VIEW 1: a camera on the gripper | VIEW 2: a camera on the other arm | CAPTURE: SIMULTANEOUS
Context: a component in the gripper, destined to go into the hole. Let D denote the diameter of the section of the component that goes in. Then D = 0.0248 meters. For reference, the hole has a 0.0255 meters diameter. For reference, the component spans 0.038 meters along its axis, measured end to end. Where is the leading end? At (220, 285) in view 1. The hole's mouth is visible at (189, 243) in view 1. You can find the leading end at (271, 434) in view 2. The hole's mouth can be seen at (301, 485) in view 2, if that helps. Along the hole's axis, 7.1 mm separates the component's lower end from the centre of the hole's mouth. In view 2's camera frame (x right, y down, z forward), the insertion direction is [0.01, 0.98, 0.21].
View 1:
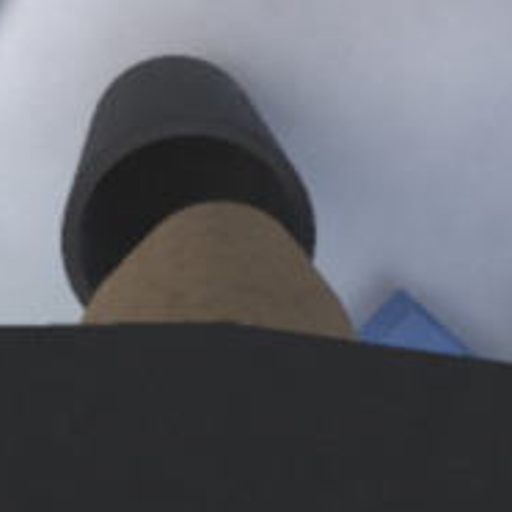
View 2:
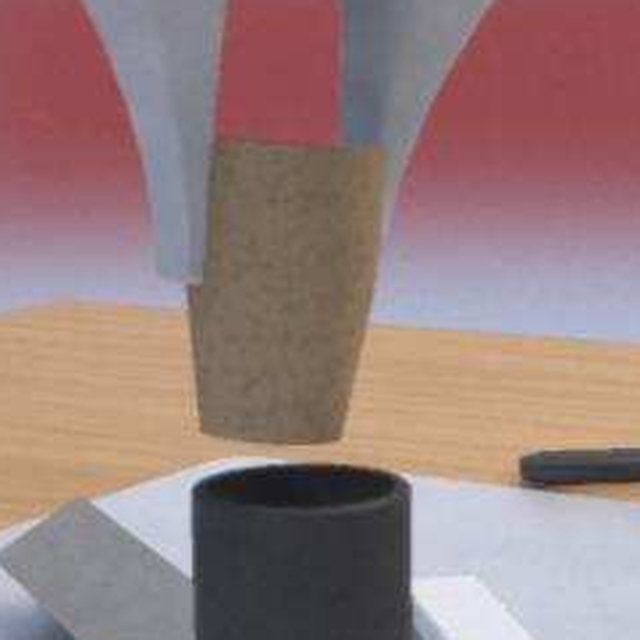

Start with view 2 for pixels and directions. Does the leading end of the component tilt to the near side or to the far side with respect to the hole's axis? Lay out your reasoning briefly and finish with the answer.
If it were straight, the component would be seen about 78° from end-on
It's seen about 82° from end-on
Its rear end leans 82 - 78 = 4° to the far side, so its leading end points to the near side
=> Near side
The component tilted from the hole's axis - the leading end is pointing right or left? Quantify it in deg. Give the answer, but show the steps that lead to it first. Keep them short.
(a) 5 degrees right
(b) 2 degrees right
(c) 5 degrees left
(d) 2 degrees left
Leading end at (271, 434)
30 mm back along its center line: (284, 207)
If it were straight, that would be at (266, 208)
The difference has a component of 18.5 px right
At about 7.69 px/mm, that's 18.5 / 7.69 = 2.4 mm
Its rear end leans asin(2.4 / 30) = 5° that way, so its leading end points left
=> c
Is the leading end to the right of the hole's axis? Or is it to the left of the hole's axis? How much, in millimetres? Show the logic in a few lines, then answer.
Leading end at (271, 434), hole at (301, 485)
Gap along the axis ≈ 7.1 mm
Pushed straight in, it lands at (272, 486)
Its miss has a component of 29.0 px left
Scale that way ≈ 7.52 px/mm
Offset = 29.0 / 7.52 = 3.9 mm
=> 3.9 mm left
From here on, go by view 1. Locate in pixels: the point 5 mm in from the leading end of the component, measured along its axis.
(219, 303)
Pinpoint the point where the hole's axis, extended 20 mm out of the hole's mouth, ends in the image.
(200, 314)
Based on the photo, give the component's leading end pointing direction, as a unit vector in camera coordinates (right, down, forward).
[0.04, -0.23, 0.97]
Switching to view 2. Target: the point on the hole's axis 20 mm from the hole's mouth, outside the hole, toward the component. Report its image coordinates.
(298, 337)
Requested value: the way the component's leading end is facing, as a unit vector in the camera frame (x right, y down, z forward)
[-0.07, 0.99, 0.14]
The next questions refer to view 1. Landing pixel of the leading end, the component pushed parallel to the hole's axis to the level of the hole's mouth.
(215, 262)
